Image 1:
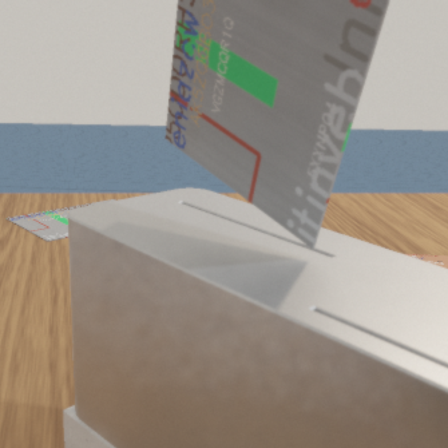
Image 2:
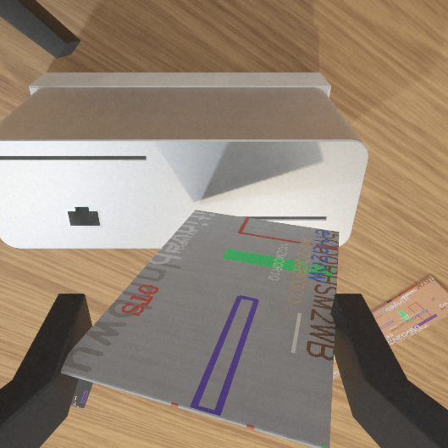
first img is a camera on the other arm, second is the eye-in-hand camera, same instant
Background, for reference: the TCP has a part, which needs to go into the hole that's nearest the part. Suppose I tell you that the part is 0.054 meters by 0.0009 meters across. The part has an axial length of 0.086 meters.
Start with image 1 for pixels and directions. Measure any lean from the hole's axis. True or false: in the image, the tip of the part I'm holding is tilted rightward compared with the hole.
False
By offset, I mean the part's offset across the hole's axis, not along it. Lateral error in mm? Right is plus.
-5 mm
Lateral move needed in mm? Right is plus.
5 mm
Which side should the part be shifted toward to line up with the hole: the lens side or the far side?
the far side
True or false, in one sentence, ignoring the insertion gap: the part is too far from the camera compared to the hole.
False, it is not too far from the camera.
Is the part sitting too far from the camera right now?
No
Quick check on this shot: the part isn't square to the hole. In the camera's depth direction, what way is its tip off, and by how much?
Away from the camera, 19°
